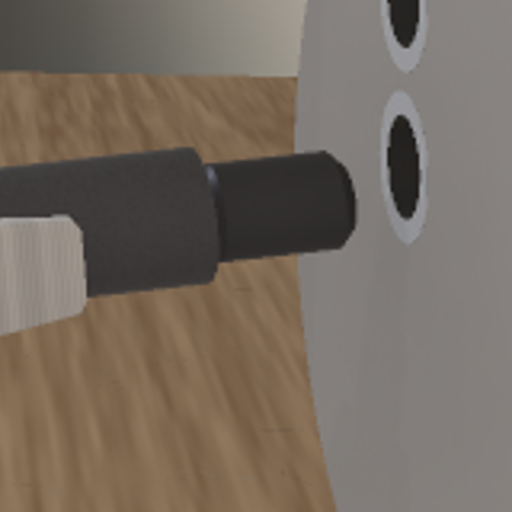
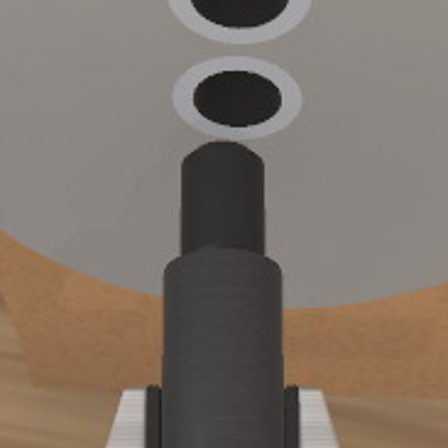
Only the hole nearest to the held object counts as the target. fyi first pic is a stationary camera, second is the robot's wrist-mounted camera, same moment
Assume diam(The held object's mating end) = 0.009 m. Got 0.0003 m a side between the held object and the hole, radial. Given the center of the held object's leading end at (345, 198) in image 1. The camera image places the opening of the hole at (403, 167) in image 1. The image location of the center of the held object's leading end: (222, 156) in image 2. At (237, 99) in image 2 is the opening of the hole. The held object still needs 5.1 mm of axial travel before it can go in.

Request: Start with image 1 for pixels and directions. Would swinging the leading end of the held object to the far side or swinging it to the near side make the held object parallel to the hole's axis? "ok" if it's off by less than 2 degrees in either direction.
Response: ok
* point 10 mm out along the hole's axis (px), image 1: (297, 168)
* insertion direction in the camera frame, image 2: [0.03, -0.93, 0.37]
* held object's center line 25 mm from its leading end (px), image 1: (81, 228)

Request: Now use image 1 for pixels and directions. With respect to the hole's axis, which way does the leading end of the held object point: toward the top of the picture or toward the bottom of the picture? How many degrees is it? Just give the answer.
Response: up, 5.5 degrees
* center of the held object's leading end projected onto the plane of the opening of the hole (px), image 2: (224, 117)
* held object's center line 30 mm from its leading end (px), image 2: (222, 419)

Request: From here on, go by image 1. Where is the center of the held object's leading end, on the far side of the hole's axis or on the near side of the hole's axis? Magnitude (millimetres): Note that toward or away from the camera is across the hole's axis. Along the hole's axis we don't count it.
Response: far side, 1.9 mm

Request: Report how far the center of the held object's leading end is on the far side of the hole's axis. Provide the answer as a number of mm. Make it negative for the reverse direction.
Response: 1.9
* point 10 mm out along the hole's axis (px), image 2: (234, 178)
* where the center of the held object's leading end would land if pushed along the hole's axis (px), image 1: (399, 197)

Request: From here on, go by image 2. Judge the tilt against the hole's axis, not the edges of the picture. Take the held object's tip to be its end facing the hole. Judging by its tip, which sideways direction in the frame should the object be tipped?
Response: Right
